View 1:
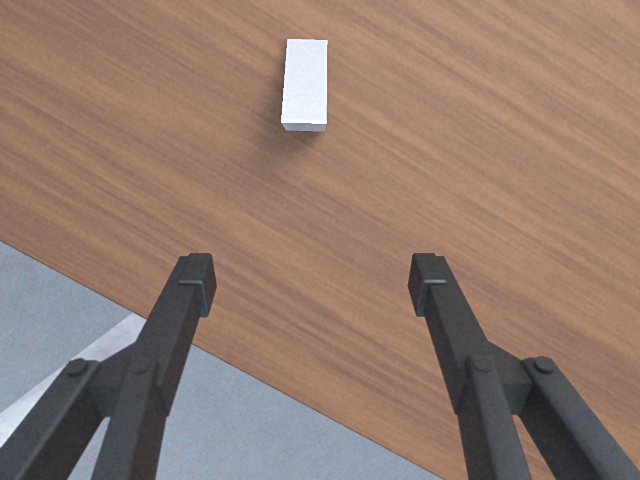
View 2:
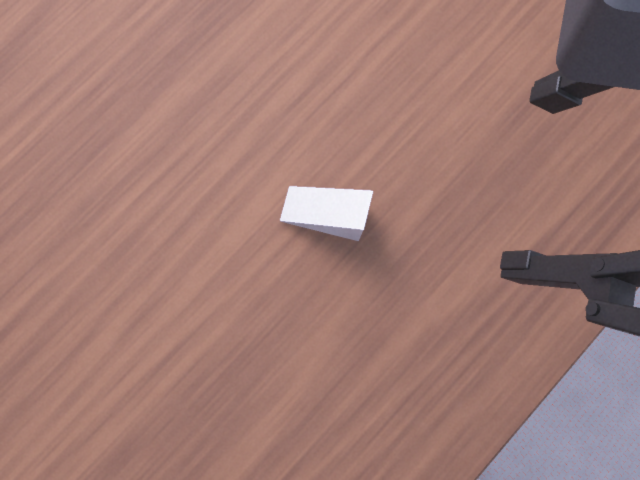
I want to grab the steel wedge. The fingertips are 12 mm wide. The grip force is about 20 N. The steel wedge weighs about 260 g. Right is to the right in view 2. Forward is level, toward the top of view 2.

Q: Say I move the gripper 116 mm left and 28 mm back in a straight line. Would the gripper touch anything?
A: No.
